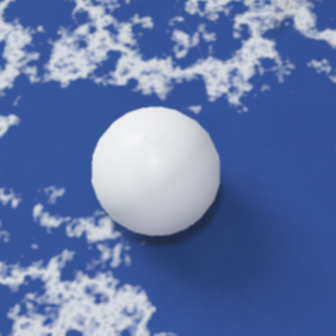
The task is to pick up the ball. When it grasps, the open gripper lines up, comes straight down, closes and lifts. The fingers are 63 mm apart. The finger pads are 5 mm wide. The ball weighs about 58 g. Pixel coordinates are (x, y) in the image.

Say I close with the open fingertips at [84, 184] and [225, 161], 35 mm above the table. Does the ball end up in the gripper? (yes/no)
yes
